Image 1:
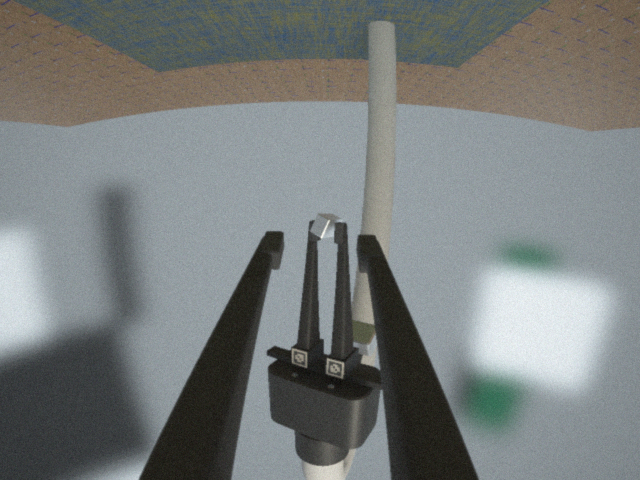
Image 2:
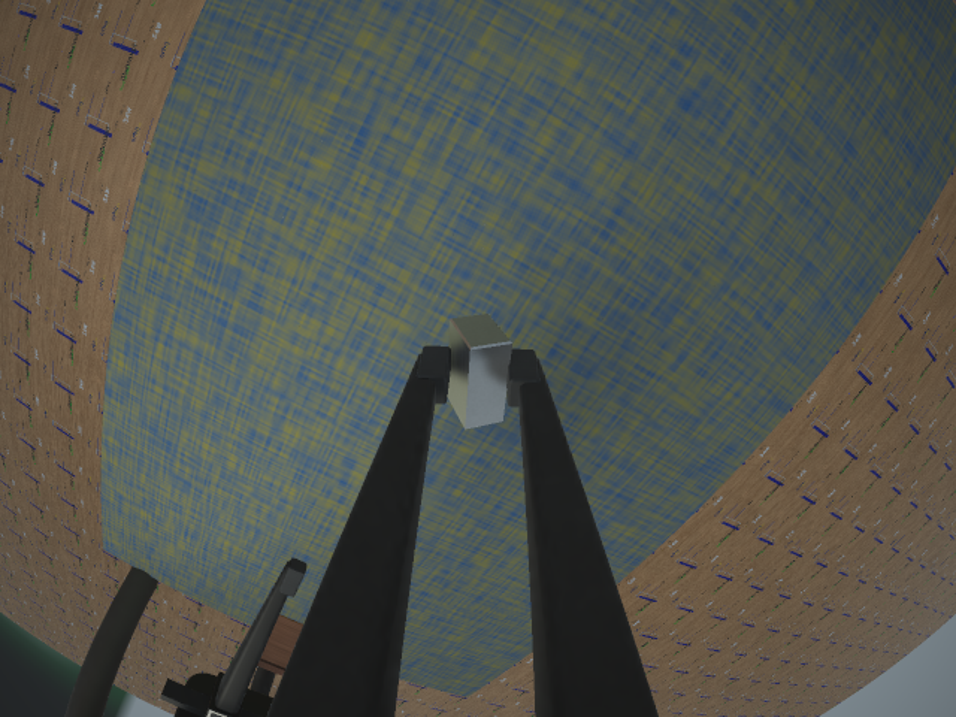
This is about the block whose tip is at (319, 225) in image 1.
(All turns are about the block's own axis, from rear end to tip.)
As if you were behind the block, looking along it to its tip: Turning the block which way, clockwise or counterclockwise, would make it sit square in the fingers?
Clockwise
